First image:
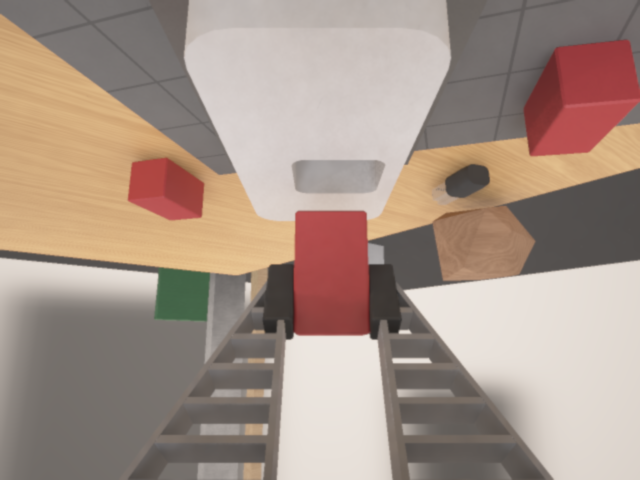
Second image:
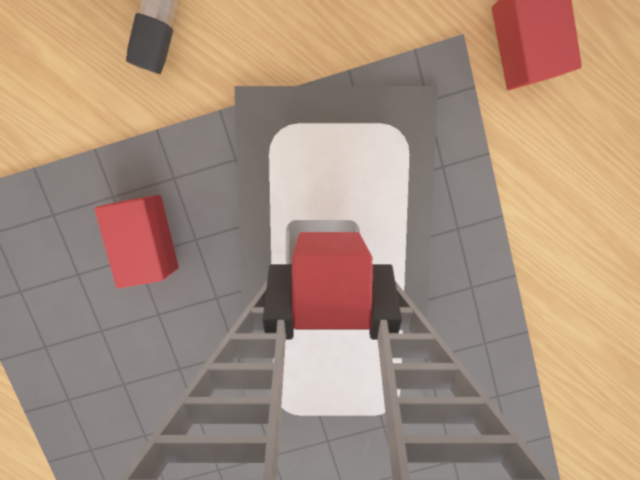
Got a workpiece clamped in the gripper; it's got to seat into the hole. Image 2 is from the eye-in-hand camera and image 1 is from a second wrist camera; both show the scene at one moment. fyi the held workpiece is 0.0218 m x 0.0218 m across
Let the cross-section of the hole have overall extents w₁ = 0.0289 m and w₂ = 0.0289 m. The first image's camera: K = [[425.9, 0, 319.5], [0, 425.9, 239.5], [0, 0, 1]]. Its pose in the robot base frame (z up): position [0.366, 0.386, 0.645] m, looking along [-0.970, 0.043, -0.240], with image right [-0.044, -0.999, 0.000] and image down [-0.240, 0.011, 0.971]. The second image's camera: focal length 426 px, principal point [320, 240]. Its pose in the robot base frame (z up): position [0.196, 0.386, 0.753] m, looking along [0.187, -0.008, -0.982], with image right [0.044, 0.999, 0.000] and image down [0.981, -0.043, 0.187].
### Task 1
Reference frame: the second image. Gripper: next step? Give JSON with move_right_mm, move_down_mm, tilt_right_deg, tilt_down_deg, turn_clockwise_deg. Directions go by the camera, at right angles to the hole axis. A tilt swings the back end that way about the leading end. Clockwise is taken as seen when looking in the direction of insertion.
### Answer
{"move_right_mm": -2.3, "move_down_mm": 1.3, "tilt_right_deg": 0, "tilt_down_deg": 0, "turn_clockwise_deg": 0}
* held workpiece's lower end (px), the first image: [330, 220]
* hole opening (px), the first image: [337, 178]
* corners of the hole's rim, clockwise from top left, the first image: [290, 159], [387, 159], [375, 193], [295, 193]
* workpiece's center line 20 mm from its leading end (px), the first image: [330, 281]
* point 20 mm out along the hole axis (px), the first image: [337, 236]
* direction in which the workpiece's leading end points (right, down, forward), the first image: [0.00, -0.97, 0.24]
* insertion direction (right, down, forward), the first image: [0.00, -0.97, 0.24]
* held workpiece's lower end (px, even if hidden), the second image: [329, 261]
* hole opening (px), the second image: [322, 256]
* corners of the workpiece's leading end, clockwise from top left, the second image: [300, 233], [358, 233], [357, 289], [300, 289]
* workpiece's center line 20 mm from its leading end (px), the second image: [330, 276]
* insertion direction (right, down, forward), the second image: [0.00, -0.19, 0.98]
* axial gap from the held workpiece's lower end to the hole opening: 14.1 mm
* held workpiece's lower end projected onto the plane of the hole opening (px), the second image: [328, 253]
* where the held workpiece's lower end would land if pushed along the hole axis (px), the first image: [330, 179]
